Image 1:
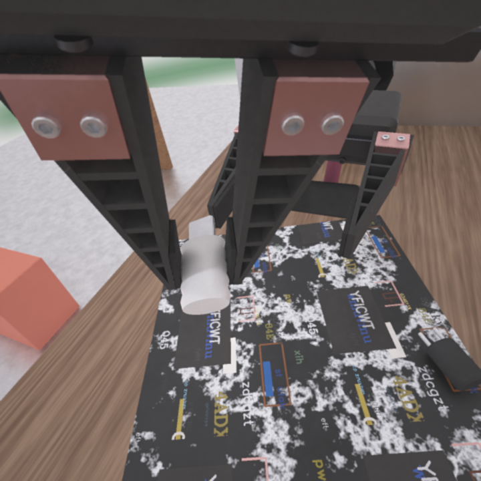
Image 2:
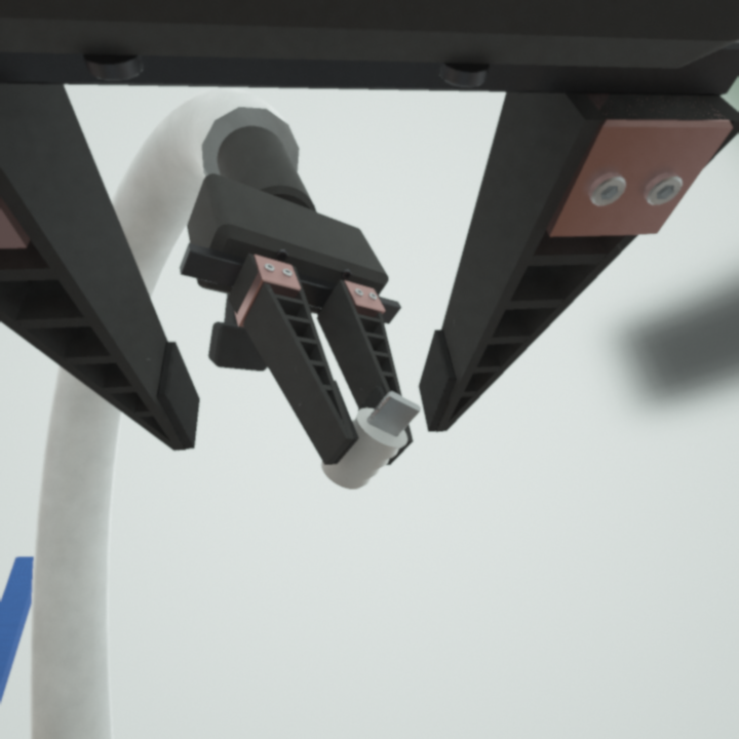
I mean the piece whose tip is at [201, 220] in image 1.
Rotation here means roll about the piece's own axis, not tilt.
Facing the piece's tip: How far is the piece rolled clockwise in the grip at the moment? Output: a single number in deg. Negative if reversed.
+27
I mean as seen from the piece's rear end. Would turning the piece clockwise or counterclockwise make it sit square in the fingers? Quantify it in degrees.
Clockwise, 27°
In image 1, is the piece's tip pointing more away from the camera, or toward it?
Away
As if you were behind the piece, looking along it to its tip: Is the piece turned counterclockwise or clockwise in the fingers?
Counterclockwise
